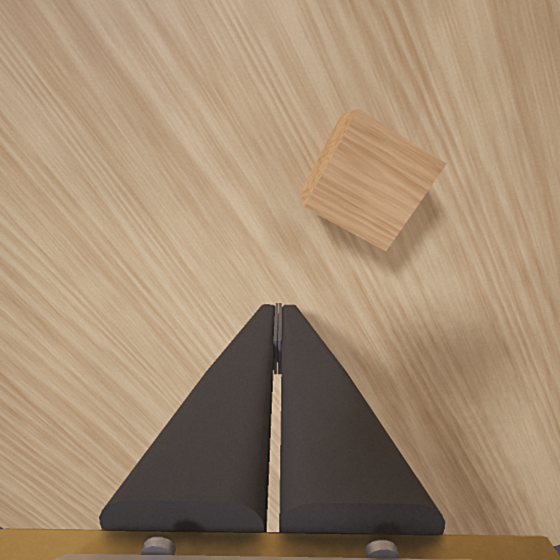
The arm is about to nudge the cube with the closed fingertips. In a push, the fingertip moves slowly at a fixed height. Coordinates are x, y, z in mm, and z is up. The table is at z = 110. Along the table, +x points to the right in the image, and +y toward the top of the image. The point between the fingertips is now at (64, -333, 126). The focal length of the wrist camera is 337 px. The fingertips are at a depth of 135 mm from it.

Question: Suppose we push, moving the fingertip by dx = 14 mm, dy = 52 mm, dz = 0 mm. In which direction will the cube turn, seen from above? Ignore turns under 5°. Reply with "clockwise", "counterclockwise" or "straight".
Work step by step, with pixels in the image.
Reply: The push goes from (278, 318) to (320, 183).
In the image, it goes mostly up.
The center of mass is at (362, 179).
The push's line passes left of the center of mass.
Pushing up, left of the center of mass, turns it clockwise.
Answer: clockwise

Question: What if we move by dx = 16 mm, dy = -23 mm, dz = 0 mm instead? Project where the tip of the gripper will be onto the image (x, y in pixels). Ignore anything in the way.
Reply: (317, 365)
